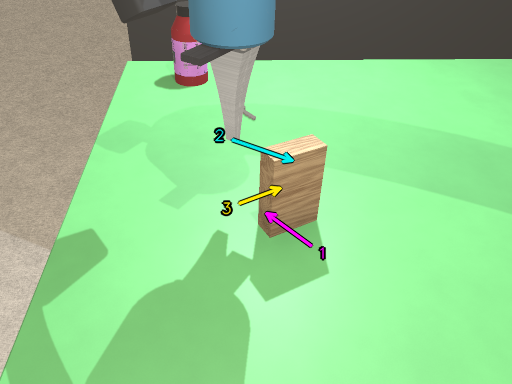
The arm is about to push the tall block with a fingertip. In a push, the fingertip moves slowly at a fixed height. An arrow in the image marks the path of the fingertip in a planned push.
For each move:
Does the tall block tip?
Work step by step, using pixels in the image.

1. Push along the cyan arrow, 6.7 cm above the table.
Center of mass: (290, 186)
Path: (233, 140) to (292, 160)
The push is 6.7 cm up, and the edge of the base is 1.2 cm past the center of mass.
Tipping takes table friction over about 0.2, and most tables have more.
Answer: Yes
